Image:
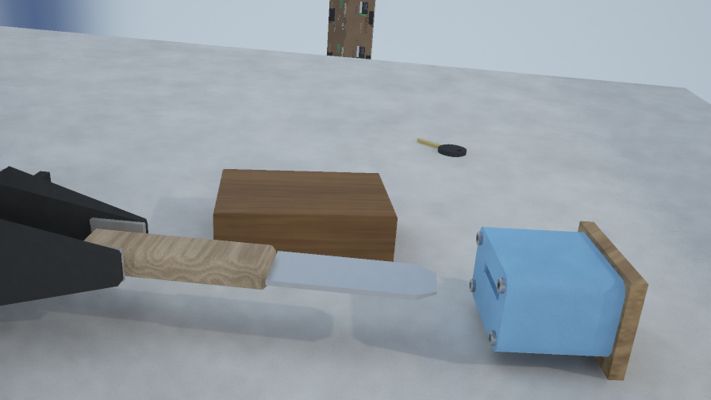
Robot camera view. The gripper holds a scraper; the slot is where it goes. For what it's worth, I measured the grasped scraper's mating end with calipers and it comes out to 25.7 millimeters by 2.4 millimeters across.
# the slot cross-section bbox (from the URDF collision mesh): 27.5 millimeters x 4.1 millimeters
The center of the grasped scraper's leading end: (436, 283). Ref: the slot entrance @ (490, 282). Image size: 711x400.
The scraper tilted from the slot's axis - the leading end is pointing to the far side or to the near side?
Near side
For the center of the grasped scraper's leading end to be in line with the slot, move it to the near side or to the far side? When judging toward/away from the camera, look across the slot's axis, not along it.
Far side
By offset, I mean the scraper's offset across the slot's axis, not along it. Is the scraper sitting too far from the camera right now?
No
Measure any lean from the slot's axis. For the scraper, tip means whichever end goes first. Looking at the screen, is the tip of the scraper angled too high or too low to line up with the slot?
Too low
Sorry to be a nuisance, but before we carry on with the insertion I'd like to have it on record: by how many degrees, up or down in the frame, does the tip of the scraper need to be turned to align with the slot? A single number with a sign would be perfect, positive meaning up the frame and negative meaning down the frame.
+3°
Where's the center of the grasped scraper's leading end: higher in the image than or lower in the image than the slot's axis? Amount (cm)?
0.14 cm lower
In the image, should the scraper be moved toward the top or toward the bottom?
Top
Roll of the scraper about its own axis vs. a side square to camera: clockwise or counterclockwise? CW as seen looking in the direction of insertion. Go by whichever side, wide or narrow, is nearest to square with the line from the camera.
Clockwise
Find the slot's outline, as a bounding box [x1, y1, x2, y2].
[483, 263, 498, 303]
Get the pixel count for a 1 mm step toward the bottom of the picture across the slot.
2.4
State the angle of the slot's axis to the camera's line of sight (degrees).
76
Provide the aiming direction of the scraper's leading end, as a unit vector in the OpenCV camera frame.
[0.99, 0.09, -0.06]
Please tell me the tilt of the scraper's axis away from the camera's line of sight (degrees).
86
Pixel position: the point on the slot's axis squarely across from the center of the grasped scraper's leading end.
(433, 279)
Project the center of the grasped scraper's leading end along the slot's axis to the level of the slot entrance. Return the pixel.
(495, 286)
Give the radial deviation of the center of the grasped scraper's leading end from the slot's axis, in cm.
0.81
